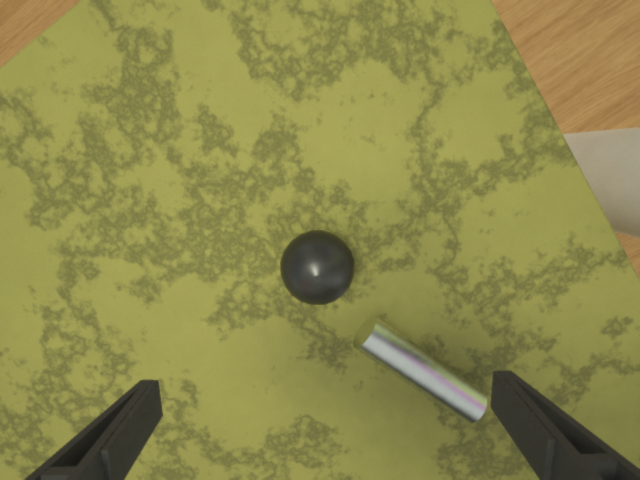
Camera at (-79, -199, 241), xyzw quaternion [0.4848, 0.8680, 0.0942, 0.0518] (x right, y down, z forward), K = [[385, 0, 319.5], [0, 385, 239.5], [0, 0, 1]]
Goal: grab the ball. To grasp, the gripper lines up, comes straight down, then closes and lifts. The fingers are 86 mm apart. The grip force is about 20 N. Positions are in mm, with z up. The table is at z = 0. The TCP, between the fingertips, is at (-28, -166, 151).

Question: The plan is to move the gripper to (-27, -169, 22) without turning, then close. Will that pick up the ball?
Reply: Yes.

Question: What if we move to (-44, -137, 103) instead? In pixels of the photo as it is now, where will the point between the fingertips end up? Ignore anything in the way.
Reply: (409, 320)

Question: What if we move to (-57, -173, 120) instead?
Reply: (353, 257)

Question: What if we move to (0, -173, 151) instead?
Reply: (248, 460)

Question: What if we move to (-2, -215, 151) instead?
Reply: (110, 382)
